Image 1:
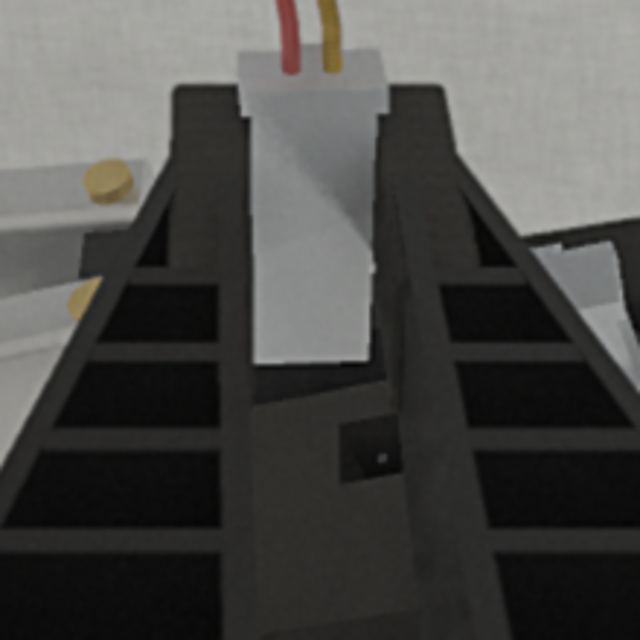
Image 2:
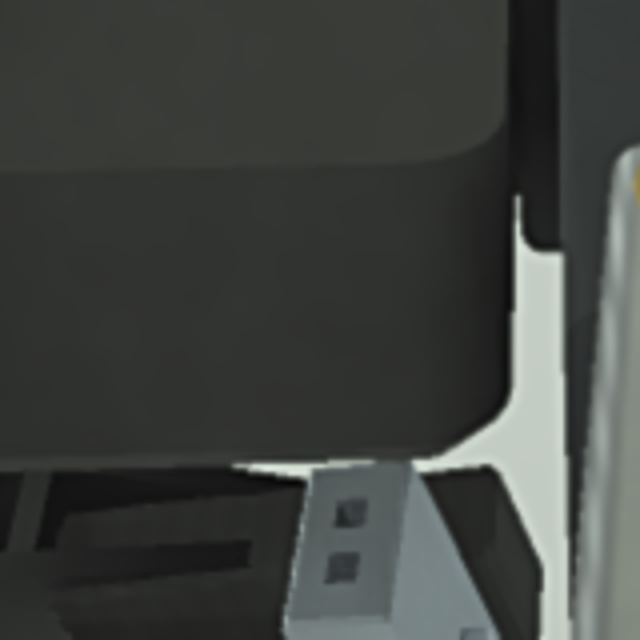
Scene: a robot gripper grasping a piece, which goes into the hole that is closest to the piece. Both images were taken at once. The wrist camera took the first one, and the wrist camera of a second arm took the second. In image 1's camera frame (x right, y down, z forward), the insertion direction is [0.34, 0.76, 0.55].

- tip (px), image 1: x=305, y=342
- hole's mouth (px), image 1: x=394, y=443
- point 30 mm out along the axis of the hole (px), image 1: x=273, y=190
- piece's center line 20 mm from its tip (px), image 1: x=310, y=117
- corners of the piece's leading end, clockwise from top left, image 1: x=245, y=322, x=360, y=319, x=367, y=363, x=249, y=366
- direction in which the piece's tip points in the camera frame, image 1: [0.00, 0.91, 0.41]
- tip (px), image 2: x=347, y=539
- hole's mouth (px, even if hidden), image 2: x=342, y=267
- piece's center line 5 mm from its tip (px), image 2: x=375, y=593
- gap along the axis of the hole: 13.8 mm
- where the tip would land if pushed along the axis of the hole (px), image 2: x=333, y=301
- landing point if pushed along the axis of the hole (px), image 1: x=360, y=452
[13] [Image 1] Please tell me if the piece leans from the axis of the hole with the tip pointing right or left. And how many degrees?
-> left, 22°
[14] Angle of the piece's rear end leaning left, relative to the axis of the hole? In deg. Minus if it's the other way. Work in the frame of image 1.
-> -22
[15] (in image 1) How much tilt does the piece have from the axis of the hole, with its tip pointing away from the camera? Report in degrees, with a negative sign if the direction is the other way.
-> -6
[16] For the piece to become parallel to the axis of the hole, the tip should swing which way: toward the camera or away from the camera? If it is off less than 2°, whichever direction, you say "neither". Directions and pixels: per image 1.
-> away
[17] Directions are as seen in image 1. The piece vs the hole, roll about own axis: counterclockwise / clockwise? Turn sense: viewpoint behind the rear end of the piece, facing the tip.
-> counterclockwise
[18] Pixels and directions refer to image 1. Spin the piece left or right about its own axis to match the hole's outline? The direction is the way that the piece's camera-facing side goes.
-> left
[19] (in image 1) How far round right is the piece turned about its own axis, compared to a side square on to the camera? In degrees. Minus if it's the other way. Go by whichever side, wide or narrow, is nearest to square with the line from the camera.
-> 6
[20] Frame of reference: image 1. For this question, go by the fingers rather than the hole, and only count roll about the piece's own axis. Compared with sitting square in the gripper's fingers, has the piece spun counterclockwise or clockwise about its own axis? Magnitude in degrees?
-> counterclockwise, 2°
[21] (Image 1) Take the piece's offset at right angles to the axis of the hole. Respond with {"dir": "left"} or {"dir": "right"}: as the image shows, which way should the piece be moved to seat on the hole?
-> {"dir": "right"}
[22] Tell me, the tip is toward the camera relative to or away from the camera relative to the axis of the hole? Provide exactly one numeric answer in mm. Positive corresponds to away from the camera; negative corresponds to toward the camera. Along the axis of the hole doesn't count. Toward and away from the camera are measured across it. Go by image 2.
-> -2.9
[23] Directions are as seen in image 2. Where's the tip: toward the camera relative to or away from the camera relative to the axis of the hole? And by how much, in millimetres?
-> toward, 2.9 mm
